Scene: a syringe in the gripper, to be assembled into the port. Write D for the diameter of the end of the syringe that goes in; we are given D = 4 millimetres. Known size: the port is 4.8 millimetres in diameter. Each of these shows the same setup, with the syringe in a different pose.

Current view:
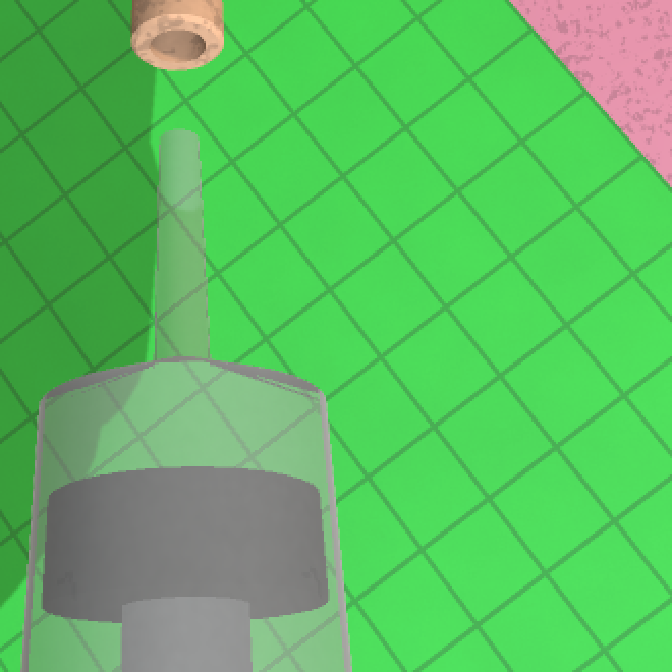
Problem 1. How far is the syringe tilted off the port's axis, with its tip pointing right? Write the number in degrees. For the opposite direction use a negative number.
0

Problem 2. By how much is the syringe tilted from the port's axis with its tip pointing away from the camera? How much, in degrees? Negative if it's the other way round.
0

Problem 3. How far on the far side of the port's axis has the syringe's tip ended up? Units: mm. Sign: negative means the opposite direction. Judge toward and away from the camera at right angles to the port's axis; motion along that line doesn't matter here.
0

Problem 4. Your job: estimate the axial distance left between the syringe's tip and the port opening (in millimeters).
9

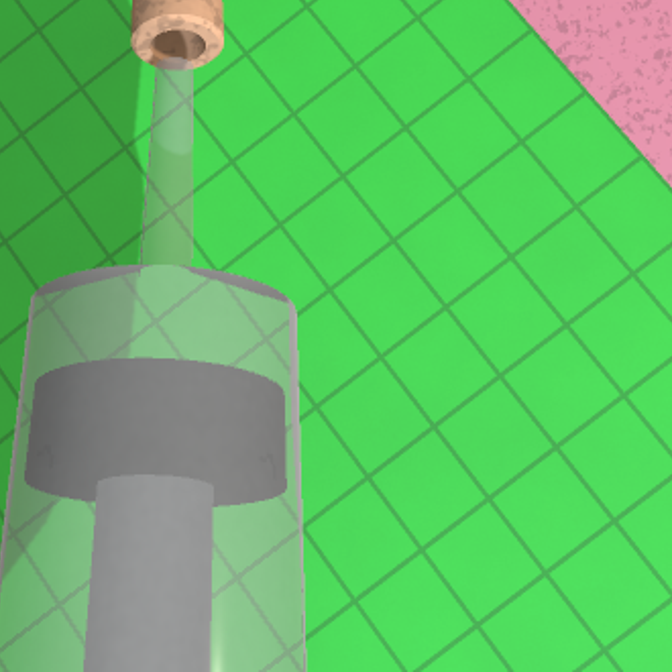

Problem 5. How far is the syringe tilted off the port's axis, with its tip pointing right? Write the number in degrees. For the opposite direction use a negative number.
3

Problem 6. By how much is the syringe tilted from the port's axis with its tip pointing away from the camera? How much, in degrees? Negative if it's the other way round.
-3

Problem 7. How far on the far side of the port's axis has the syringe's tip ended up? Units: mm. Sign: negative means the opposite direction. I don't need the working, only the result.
0

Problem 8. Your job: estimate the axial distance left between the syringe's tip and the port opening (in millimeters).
2

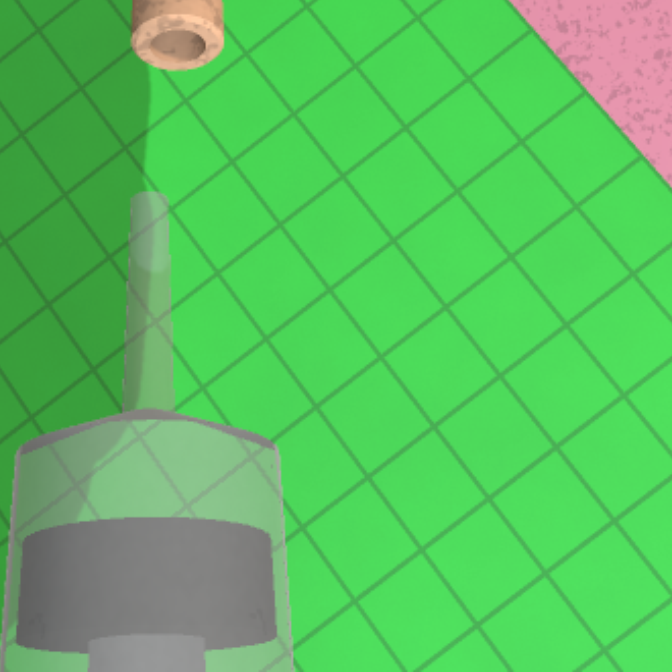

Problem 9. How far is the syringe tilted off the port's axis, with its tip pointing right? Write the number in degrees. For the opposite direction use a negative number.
0

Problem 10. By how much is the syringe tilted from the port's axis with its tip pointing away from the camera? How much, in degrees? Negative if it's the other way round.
0

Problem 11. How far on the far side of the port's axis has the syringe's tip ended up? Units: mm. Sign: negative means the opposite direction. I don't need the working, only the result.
8

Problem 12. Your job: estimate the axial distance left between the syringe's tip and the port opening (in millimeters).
10

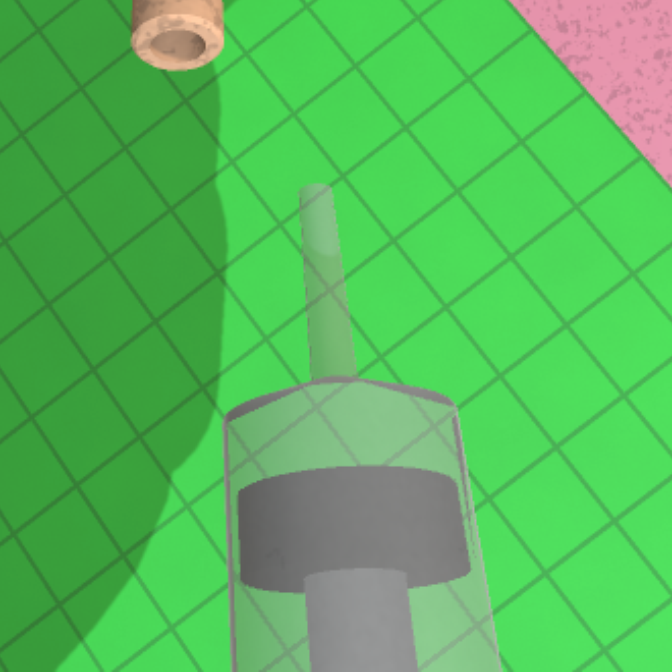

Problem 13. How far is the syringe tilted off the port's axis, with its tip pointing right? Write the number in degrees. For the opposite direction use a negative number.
0

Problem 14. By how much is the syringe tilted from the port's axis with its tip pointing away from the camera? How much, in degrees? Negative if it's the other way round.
0

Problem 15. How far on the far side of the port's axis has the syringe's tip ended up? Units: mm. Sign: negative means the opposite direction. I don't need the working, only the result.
17

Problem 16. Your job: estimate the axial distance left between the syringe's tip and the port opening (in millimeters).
6

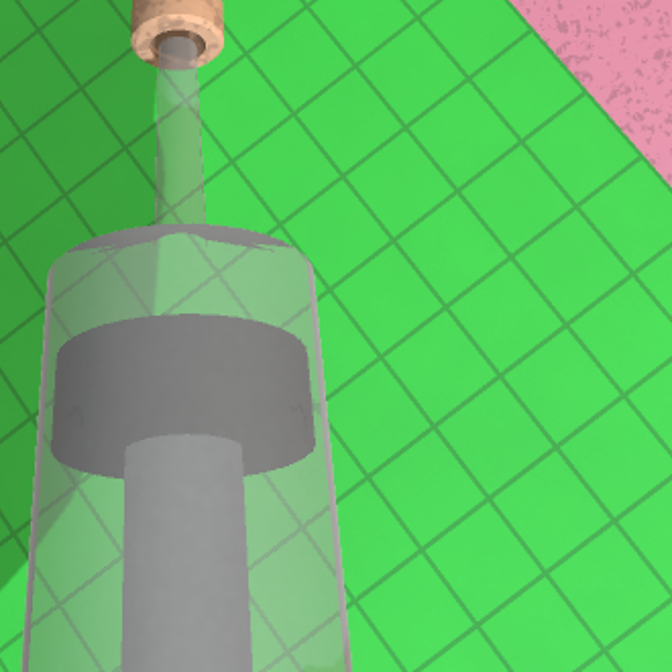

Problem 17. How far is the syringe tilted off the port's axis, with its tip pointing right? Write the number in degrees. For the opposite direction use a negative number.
0

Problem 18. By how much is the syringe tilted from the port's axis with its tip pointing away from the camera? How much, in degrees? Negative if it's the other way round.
0

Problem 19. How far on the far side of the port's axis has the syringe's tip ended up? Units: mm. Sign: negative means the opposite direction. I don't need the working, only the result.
0

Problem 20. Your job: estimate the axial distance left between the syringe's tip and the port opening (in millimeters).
0

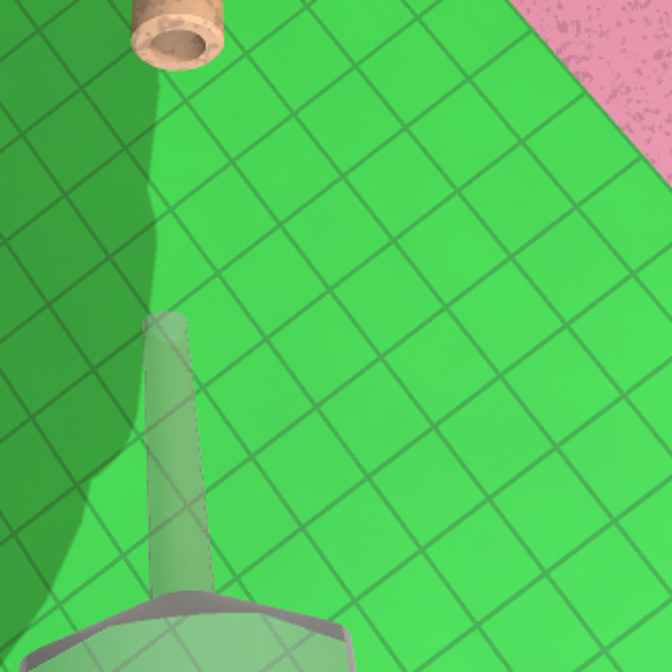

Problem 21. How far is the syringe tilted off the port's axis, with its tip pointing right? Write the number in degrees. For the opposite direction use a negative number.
-3

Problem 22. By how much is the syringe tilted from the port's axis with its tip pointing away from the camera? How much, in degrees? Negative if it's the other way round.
6

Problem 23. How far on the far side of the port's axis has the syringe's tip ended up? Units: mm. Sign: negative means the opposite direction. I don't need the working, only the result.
1

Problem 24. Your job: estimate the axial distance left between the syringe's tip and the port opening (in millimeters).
24
